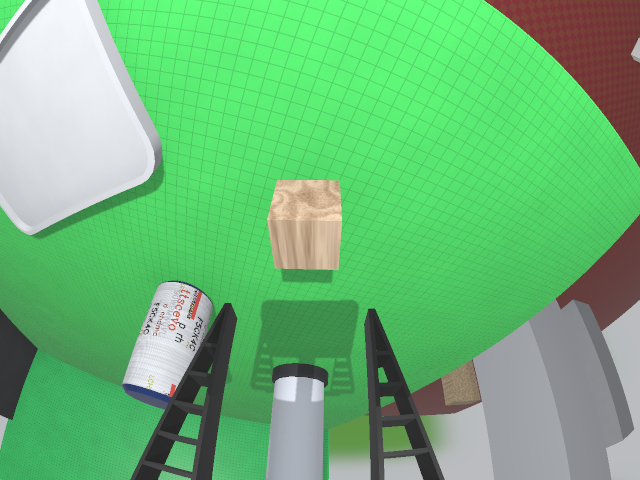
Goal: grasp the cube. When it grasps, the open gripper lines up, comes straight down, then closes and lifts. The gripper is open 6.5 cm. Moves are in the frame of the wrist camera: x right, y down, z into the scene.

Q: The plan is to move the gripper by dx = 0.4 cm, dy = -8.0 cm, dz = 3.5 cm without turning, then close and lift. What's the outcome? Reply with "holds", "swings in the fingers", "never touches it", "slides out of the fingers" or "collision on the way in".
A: never touches it

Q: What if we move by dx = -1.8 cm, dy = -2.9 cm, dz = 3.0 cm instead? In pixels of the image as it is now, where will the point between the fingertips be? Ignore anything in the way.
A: (272, 252)

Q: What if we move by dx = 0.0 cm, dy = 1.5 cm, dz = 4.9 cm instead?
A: (304, 318)

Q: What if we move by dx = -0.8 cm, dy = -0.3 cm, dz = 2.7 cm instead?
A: (288, 298)

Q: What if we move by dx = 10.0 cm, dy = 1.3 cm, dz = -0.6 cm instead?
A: (489, 332)
